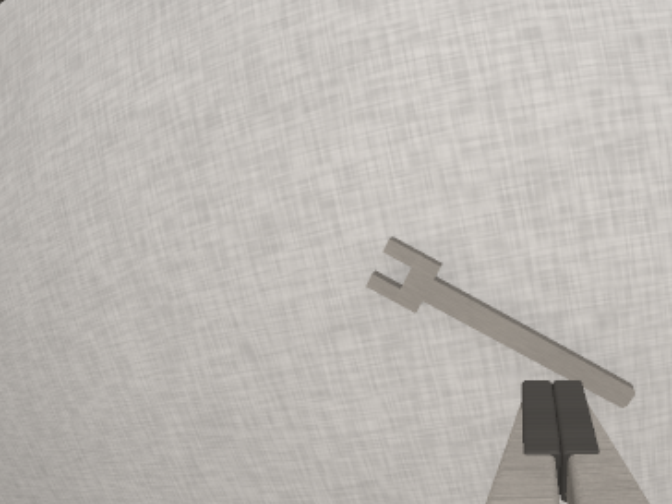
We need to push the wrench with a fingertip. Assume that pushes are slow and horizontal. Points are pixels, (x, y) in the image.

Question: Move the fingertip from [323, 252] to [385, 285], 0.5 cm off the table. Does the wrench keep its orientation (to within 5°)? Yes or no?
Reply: Yes
